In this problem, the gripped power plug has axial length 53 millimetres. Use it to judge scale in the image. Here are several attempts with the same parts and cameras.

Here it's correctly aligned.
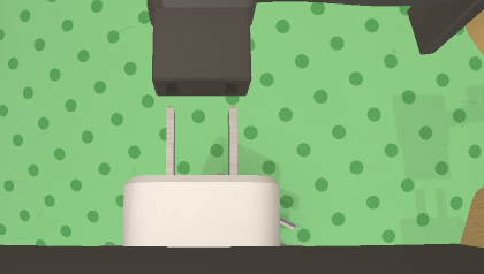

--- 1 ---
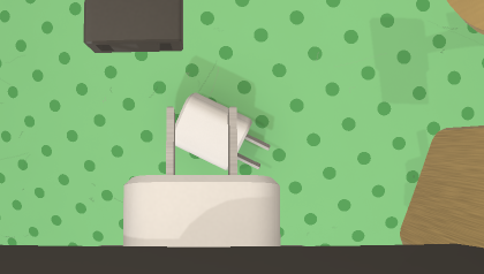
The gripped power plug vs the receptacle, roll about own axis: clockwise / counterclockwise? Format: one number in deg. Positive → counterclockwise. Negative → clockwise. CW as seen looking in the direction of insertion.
0.0
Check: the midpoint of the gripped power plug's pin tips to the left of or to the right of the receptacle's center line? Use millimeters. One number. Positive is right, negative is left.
14.0
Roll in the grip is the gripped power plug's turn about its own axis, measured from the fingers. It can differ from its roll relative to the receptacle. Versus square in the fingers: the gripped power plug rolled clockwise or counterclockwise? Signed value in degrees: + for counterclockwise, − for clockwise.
0.0
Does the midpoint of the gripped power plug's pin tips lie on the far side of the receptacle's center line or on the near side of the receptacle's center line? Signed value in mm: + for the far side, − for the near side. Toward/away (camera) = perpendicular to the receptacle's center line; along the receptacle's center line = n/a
-1.3
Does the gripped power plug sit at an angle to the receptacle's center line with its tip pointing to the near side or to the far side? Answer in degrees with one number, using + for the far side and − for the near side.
10.8
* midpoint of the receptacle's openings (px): [135, 47]

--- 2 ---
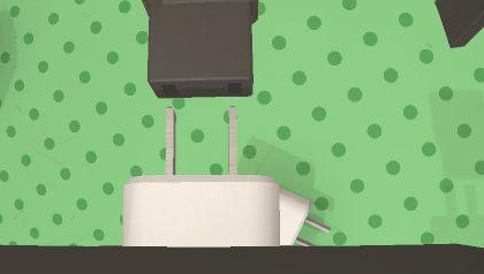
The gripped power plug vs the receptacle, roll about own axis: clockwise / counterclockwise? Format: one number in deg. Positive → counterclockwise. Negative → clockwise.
-2.9
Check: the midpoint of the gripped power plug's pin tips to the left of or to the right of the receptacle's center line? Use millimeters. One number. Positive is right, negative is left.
-0.1
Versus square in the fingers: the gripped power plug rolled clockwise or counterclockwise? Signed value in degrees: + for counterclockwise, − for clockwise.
2.3
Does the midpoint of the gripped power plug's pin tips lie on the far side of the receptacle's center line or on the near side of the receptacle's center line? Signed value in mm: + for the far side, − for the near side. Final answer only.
6.6
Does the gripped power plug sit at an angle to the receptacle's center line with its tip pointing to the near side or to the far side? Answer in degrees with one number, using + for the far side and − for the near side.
0.0
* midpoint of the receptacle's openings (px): [202, 89]

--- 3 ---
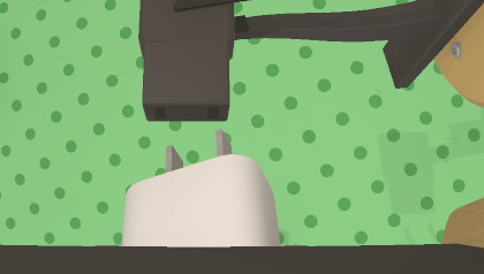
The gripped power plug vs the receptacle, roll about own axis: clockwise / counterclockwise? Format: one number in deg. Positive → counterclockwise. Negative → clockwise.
23.3
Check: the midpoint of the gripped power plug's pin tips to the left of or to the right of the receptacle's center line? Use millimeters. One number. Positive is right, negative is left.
3.0
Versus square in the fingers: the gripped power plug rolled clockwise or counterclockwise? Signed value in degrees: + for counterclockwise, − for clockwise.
23.6
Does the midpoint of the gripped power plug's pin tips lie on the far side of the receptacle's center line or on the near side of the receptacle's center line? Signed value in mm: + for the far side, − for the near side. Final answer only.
3.1
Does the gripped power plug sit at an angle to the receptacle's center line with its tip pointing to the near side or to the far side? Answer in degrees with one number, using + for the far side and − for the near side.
28.3
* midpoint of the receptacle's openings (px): [186, 113]

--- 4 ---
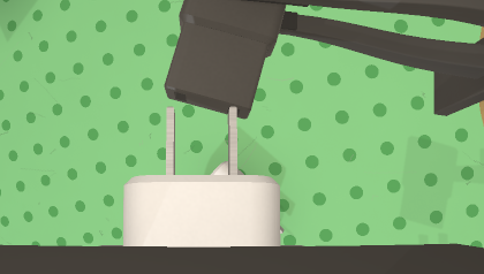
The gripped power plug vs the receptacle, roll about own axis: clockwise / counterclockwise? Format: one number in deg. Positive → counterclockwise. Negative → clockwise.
0.0
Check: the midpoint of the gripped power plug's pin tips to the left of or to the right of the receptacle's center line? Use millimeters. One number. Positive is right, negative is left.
-0.7
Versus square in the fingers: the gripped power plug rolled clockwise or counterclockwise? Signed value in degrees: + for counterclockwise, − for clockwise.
0.0
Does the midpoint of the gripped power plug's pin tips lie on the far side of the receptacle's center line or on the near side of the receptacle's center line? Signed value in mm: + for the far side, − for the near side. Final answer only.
-11.9
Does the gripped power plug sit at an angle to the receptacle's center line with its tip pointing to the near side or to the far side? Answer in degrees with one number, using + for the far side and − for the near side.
4.6
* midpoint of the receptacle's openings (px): [206, 104]

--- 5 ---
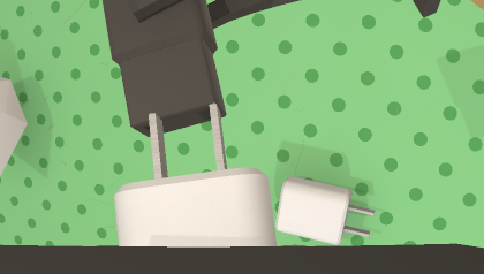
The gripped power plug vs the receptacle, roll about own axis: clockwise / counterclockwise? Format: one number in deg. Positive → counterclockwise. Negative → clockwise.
-5.4
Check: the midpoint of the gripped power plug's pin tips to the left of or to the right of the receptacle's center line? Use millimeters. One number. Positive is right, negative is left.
1.5
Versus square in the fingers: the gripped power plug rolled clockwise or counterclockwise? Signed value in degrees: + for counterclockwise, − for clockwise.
9.1
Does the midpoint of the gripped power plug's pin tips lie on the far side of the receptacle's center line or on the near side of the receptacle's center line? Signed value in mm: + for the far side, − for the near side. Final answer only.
-9.4
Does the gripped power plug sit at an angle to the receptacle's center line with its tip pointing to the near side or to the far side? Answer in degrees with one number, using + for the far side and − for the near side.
-0.9
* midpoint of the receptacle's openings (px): [179, 121]

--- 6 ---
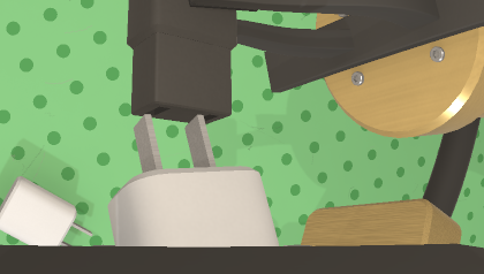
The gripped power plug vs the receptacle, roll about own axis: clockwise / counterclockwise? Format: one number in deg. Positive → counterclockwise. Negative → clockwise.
3.1
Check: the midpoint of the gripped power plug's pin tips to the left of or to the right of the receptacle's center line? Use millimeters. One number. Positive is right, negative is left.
-3.0
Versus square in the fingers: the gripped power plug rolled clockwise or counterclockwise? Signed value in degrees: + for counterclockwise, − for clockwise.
-28.4
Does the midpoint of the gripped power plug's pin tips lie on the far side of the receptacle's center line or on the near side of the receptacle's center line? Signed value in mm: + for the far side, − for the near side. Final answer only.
-4.1
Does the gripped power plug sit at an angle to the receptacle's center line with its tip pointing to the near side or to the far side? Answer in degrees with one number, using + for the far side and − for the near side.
10.5
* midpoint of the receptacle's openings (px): [181, 115]

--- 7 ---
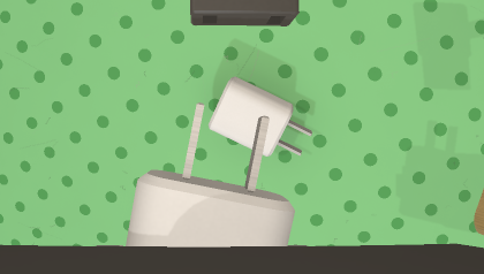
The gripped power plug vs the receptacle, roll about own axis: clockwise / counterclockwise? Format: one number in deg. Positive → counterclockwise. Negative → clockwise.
0.0
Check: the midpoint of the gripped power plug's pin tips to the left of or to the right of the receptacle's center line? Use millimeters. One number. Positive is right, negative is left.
-2.2
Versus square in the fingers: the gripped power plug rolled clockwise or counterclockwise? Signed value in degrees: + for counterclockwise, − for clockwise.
0.0
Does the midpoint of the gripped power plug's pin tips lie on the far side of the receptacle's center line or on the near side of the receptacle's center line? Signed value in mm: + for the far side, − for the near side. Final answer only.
3.0
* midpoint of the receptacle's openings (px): [242, 19]
